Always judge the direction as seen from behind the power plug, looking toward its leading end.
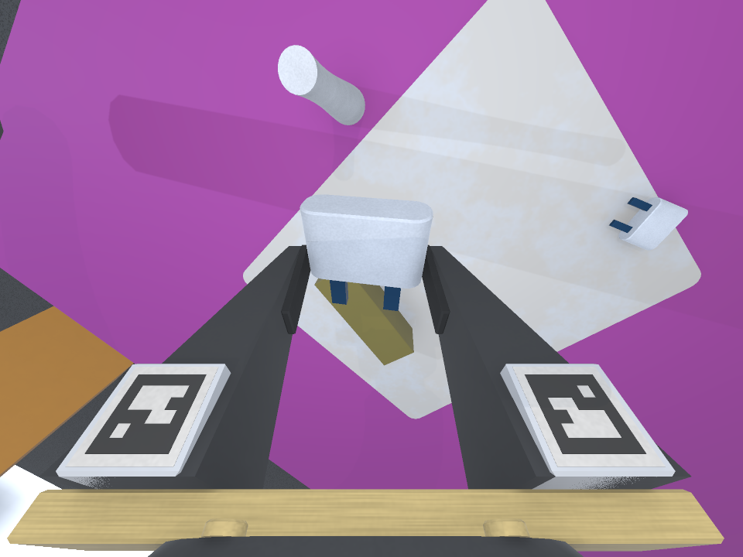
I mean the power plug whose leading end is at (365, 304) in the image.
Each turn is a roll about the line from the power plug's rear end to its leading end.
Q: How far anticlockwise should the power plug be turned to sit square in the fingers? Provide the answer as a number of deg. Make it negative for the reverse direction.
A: 9.4
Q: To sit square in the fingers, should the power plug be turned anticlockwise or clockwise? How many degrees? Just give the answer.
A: anticlockwise, 9.4°
